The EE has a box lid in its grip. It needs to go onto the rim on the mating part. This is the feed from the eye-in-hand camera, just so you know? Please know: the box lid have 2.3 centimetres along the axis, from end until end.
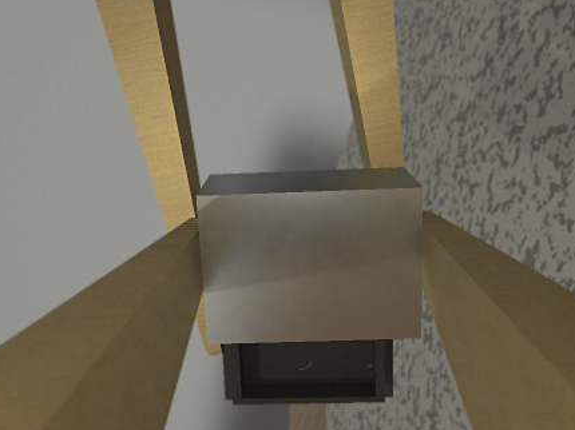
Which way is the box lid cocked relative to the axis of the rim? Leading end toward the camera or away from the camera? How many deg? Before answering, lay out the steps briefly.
If it were straight, the box lid would be seen about 15° from end-on
It's seen about 17° from end-on
Its tail end leans 17 - 15 = 2° away from the camera, so its leading end points toward the camera
=> 2 degrees toward
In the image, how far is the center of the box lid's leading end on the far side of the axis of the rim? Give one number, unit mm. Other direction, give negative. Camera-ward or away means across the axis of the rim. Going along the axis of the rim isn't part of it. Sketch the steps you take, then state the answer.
Leading end at (308, 237), rim at (306, 355)
Gap along the axis ≈ 7.1 mm
Pushed straight on, it lands at (308, 230)
Its miss has a component of 125.3 px toward the camera
Scale that way ≈ 3.58 px/mm
Offset = 125.3 / 3.58 = 35.0 mm
=> -35.0
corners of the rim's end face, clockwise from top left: (227, 307), (384, 303), (384, 402), (233, 404)
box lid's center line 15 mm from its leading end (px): (310, 256)
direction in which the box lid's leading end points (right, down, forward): [0.03, -0.24, 0.97]
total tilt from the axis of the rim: 2 degrees
